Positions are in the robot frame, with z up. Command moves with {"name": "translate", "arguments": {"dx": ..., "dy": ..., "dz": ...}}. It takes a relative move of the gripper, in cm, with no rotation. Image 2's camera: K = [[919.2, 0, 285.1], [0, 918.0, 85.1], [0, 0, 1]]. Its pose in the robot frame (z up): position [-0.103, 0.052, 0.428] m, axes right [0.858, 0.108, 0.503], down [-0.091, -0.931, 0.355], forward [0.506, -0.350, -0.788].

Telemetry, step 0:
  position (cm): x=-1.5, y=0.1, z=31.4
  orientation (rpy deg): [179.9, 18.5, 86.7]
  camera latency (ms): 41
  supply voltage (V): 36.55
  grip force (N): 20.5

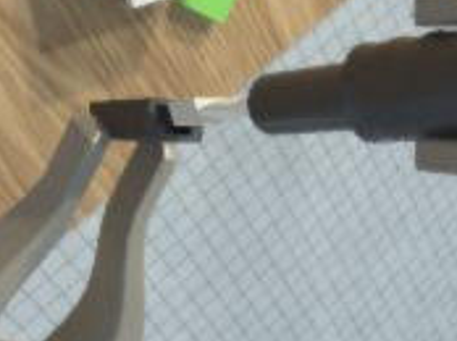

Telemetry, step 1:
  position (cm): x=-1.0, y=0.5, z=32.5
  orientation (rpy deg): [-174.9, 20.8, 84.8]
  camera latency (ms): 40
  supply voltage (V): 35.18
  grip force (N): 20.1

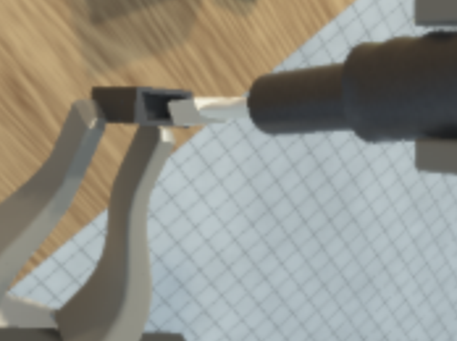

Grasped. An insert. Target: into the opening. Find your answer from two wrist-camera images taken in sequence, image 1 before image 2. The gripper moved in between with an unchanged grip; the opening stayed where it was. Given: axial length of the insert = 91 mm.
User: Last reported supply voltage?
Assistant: 35.18 V

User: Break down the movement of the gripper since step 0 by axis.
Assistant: x=0.5, y=0.4, z=1.1
